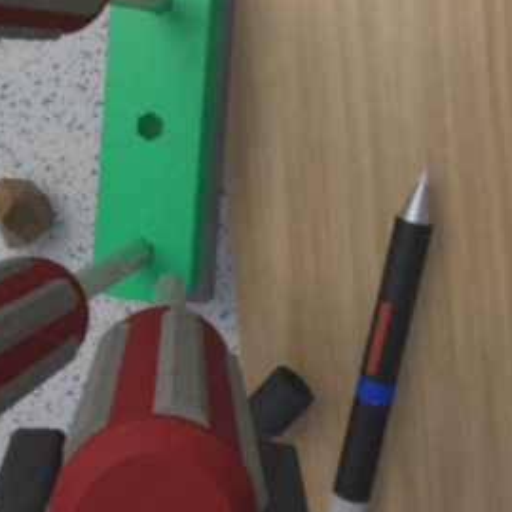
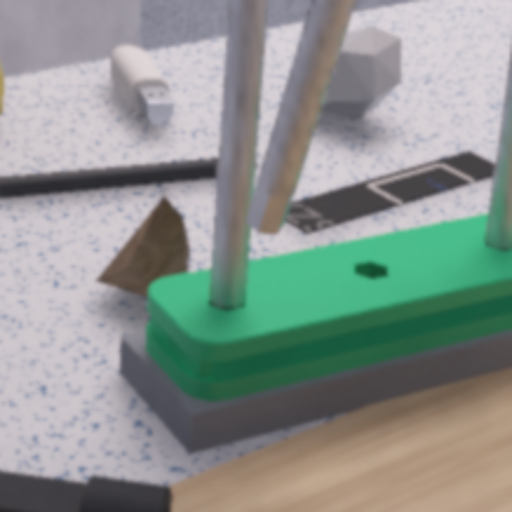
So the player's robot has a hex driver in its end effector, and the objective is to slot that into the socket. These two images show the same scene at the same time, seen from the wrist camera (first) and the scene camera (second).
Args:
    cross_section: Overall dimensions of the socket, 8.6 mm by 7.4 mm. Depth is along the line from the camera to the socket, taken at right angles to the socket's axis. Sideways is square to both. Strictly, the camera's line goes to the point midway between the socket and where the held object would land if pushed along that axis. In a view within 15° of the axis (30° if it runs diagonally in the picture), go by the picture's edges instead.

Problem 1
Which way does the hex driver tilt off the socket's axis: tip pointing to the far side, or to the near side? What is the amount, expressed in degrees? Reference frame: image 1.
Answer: far side, 14°

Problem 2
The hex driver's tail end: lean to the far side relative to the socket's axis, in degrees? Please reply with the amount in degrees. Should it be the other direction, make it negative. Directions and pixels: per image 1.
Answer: -14

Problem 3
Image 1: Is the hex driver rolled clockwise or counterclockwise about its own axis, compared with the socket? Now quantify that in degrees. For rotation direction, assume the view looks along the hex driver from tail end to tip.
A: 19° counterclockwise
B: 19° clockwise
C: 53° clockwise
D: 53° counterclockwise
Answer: B

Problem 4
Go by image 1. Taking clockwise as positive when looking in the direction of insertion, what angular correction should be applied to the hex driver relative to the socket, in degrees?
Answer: -19°
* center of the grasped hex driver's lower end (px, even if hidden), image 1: [170, 285]
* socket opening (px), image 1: [149, 126]
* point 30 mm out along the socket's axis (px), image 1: [115, 133]
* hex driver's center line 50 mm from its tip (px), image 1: [167, 330]
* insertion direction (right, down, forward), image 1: [0.20, -0.03, 0.98]
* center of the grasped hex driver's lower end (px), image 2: [264, 224]
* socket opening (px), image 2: [371, 269]
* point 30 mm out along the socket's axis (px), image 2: [384, 146]
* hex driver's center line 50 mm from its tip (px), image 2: [330, 11]
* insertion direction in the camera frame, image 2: [-0.08, 0.93, 0.37]
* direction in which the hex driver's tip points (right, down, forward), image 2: [-0.25, 0.81, 0.54]
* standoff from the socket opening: 25.7 mm
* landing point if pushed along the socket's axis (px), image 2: [255, 339]
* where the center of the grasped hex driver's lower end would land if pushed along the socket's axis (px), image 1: [195, 267]
